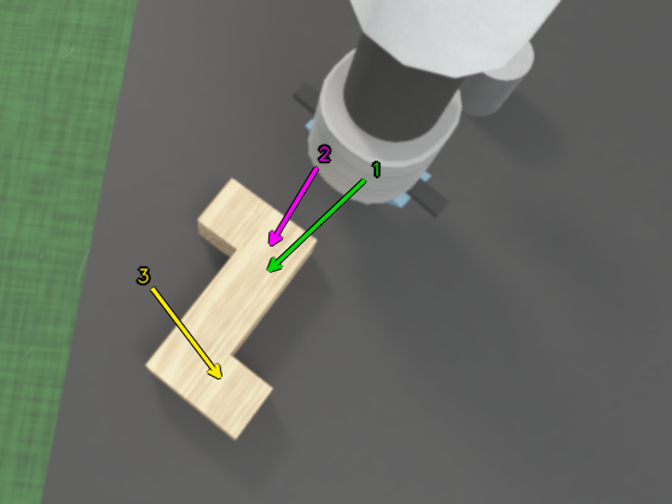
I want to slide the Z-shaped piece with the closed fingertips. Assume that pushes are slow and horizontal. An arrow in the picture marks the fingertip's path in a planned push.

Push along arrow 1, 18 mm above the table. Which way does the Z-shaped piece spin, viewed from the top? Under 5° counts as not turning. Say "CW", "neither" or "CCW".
neither
